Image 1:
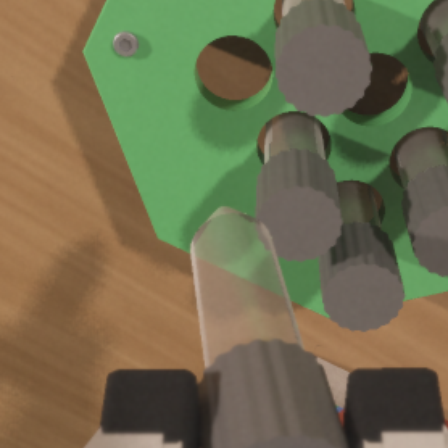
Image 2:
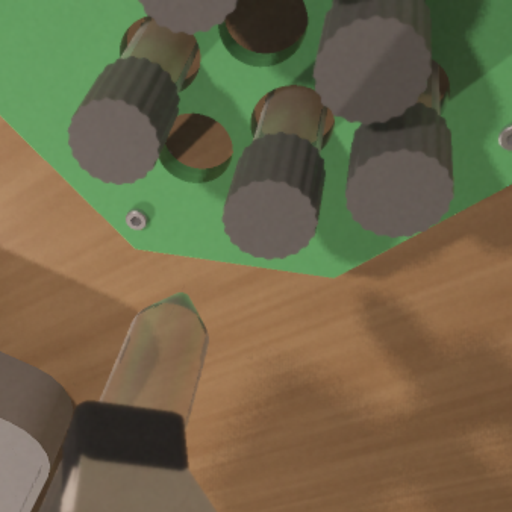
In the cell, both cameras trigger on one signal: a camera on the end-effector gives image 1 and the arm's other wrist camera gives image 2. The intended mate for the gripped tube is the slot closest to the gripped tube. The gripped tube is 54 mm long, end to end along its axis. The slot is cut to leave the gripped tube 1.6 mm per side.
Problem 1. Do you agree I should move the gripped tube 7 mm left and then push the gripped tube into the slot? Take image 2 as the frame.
No. Swing the gripped tube's tail end 8° away from the camera, pivoting on its leading end. Then make that move, and push it straight in.
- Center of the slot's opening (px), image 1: (233, 74)
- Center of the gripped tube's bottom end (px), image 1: (224, 214)
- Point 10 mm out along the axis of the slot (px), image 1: (231, 94)
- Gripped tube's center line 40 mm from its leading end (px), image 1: (262, 391)
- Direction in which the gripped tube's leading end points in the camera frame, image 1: [-0.14, -0.50, 0.85]
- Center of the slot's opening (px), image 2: (194, 149)
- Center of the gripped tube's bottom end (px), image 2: (181, 300)
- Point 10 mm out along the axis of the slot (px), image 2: (183, 177)
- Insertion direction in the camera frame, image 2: [0.28, -0.67, 0.68]
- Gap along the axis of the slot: 41 mm
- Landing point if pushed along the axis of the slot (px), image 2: (227, 161)
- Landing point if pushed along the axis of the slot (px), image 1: (234, 107)
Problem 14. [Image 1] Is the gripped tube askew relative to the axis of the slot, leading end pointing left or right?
Left
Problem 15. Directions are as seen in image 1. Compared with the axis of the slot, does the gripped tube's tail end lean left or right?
Right
